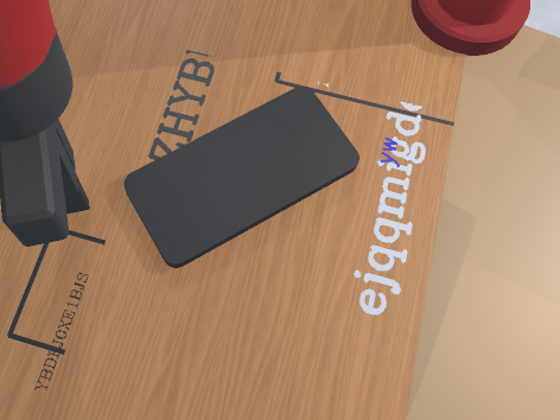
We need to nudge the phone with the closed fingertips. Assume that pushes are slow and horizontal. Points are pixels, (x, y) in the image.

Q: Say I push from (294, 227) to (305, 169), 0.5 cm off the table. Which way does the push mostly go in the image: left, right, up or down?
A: up

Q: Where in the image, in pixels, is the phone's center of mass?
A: (242, 172)

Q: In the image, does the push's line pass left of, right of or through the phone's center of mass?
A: Right of it

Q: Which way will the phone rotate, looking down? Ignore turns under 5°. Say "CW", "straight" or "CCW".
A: CCW
